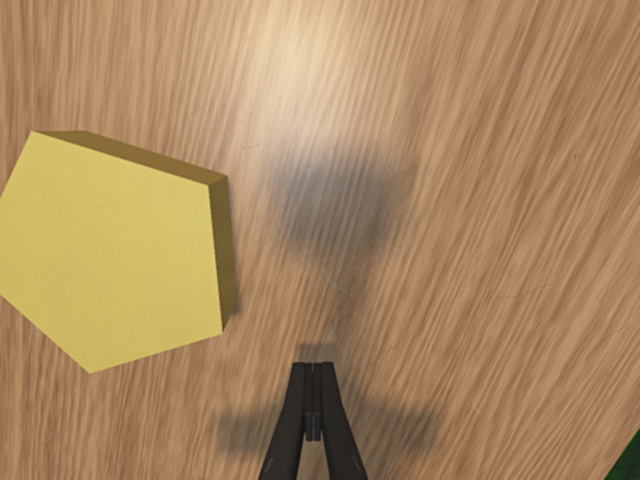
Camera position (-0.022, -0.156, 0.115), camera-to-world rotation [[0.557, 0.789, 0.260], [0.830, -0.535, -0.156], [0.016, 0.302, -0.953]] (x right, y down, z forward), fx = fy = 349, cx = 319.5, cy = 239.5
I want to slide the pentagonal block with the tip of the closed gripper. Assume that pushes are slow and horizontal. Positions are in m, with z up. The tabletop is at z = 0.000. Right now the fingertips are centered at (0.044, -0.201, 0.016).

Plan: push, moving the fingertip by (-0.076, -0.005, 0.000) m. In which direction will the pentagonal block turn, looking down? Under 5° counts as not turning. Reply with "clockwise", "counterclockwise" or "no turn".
counterclockwise

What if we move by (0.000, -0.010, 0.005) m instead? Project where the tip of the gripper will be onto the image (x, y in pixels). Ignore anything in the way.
(288, 400)

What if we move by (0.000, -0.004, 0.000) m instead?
(302, 382)
